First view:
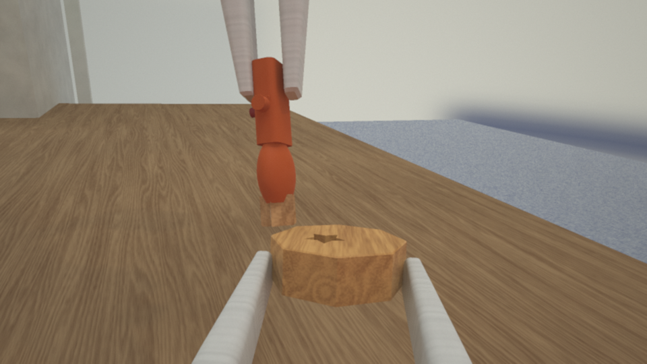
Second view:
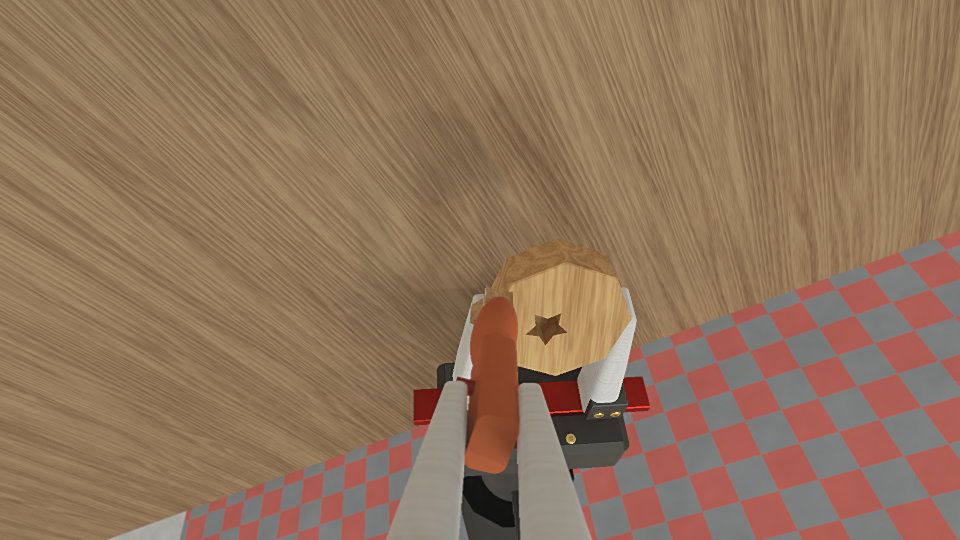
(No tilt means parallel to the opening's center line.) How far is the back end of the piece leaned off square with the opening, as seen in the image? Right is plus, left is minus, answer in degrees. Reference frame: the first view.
-5°

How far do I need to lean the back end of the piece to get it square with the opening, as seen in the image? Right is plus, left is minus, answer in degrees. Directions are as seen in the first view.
5°

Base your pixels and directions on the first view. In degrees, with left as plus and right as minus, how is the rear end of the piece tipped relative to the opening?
+5°

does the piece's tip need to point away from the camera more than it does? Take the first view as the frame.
yes

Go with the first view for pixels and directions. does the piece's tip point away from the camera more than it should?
no

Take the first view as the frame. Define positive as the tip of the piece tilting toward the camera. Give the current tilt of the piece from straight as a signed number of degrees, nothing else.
8

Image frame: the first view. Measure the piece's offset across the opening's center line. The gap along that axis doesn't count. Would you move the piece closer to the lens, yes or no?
Yes

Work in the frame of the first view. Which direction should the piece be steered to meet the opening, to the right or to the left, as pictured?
It should be steered to the right.

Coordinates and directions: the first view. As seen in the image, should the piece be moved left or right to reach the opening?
Right

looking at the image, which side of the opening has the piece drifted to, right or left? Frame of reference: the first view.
left
